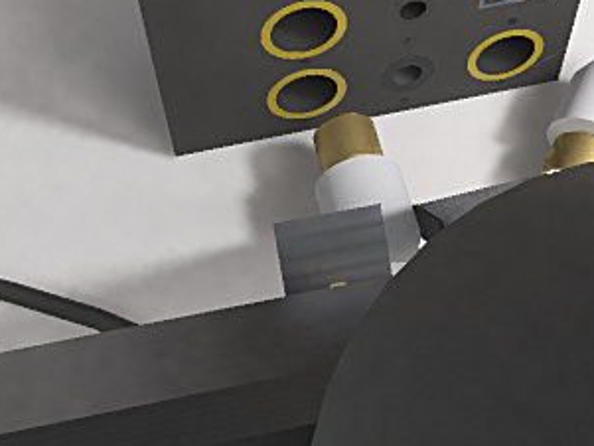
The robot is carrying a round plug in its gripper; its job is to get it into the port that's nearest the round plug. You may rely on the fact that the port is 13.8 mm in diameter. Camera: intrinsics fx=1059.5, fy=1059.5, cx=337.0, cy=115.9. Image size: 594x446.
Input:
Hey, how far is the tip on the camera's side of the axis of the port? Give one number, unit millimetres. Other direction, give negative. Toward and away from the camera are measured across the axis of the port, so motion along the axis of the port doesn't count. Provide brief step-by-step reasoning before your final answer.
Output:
Tip at (341, 125), port at (306, 94)
Gap along the axis ≈ 9.5 mm
Pushed straight in, it lands at (331, 90)
Its miss has a component of 2.4 px away from the camera
Scale that way ≈ 2.65 px/mm
Offset = 2.4 / 2.65 = 0.9 mm
So: -0.9
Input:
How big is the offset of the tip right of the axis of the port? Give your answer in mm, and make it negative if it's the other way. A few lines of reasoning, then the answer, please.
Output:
Tip at (341, 125), port at (306, 94)
Gap along the axis ≈ 9.5 mm
Pushed straight in, it lands at (331, 90)
Its miss has a component of 24.6 px right
Scale that way ≈ 4.61 px/mm
Offset = 24.6 / 4.61 = 5.3 mm
So: 5.3
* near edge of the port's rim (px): (301, 76)
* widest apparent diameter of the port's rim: 64 px
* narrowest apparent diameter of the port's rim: 37 px
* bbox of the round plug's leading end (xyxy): [320, 112, 362, 138]
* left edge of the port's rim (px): (276, 103)
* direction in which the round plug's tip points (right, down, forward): [-0.23, -0.80, 0.55]
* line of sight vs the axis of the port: 55°
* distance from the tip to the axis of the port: 5.4 mm
